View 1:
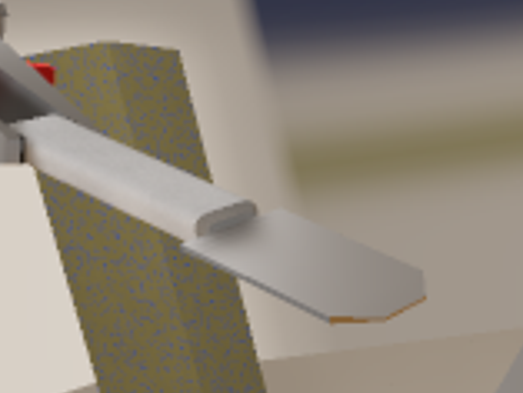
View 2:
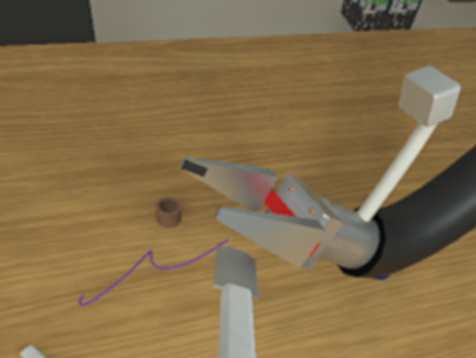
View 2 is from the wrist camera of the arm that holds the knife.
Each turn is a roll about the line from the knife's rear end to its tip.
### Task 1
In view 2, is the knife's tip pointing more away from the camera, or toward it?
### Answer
Away
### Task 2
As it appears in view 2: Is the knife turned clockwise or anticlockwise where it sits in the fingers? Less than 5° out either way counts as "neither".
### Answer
Clockwise
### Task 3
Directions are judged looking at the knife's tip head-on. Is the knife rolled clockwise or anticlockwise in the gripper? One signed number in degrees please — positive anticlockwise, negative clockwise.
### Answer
18
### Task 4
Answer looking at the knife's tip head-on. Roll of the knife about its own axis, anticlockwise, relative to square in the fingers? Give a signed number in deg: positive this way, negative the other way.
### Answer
18
